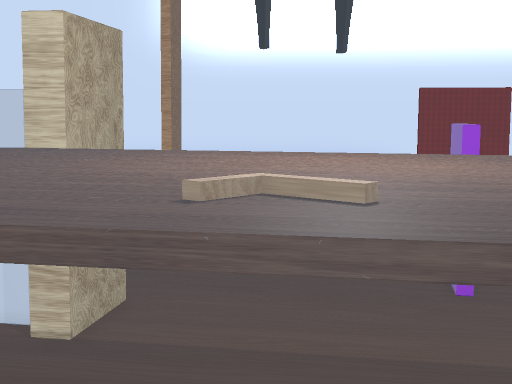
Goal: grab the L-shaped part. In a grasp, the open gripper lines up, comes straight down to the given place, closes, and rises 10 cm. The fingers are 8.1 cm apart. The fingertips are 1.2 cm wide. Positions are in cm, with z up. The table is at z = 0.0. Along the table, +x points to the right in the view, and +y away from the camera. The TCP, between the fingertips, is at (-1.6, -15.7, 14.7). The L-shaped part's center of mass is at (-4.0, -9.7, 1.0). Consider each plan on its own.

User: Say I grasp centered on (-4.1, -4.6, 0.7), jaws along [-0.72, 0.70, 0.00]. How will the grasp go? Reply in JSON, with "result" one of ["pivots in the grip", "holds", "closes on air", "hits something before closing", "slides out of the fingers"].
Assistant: {"result": "hits something before closing"}

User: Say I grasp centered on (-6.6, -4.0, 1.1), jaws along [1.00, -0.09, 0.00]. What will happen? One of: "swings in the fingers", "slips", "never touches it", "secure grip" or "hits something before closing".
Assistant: slips

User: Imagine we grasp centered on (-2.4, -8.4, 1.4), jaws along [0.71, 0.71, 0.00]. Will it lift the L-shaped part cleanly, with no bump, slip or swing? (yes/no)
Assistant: yes
